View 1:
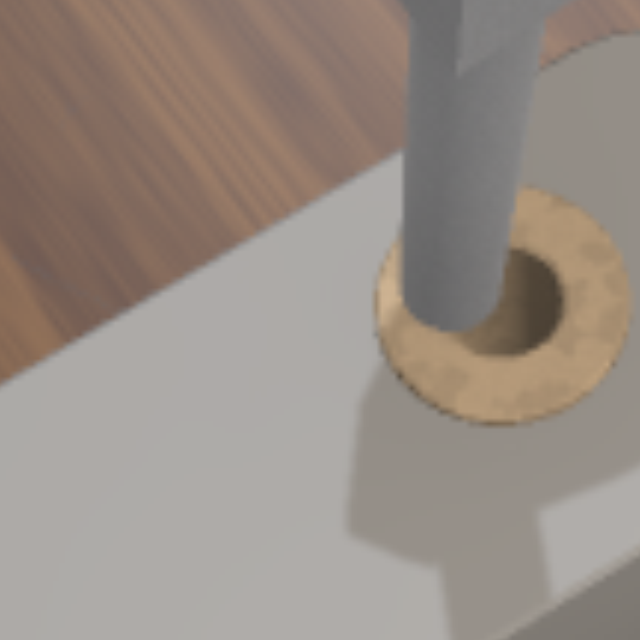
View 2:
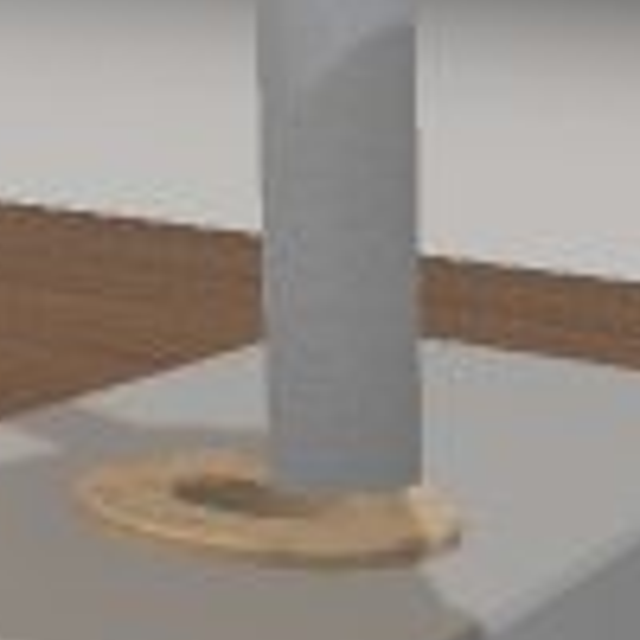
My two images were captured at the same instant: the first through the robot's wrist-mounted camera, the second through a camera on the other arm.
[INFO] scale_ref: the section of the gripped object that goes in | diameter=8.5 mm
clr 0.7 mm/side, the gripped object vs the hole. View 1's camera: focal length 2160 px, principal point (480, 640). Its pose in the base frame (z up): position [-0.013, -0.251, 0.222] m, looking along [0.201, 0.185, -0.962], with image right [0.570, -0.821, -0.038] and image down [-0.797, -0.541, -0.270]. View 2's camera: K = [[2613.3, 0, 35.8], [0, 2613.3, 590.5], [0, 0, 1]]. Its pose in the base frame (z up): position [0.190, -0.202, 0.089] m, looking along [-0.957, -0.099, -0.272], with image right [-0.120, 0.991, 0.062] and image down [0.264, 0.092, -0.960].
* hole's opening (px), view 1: (501, 298)
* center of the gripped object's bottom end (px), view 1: (450, 283)
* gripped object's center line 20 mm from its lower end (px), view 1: (460, 186)
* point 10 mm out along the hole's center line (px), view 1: (498, 245)
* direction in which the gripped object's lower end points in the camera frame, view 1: [-0.05, 0.20, 0.98]
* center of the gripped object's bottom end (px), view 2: (345, 480)
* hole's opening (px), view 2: (269, 494)
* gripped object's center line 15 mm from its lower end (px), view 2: (339, 211)
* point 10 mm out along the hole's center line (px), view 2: (285, 317)
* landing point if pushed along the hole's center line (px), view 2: (343, 495)
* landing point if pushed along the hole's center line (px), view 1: (450, 287)

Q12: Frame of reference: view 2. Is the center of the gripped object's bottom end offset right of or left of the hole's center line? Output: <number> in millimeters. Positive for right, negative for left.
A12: 4

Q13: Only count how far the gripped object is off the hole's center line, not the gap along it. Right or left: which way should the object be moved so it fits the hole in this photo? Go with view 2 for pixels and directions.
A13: left

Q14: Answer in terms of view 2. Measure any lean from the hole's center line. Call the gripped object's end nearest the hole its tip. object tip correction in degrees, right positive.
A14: -6.6

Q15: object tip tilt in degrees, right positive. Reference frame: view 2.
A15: 6.6

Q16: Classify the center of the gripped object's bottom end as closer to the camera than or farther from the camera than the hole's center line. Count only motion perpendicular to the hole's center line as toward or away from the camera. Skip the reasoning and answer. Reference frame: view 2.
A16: farther

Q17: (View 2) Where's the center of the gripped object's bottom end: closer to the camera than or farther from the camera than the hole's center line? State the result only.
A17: farther
